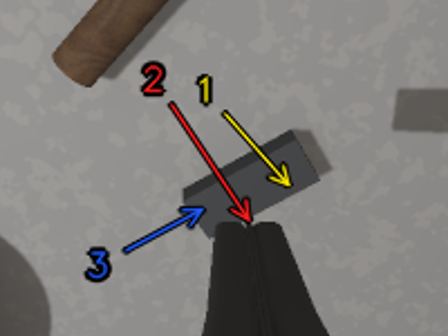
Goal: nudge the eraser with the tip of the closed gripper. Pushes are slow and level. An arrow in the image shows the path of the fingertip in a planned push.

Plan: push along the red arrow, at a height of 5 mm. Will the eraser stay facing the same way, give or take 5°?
No.
